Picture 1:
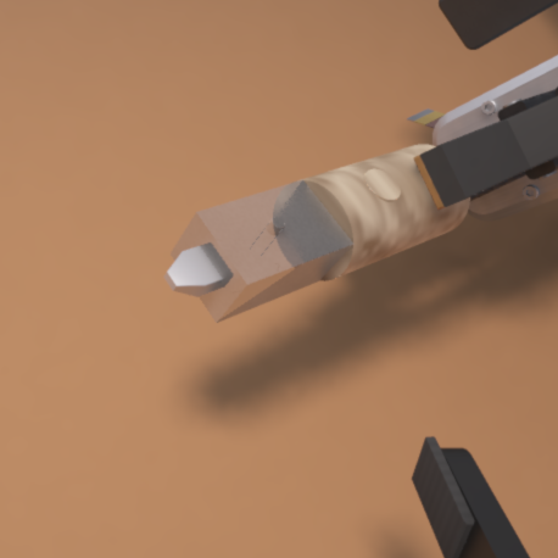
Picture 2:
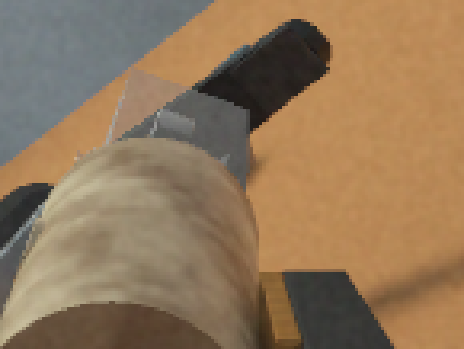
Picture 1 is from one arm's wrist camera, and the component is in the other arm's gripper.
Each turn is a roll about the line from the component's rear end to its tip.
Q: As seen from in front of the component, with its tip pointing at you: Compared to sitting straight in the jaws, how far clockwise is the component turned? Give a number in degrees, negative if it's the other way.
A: -19.3
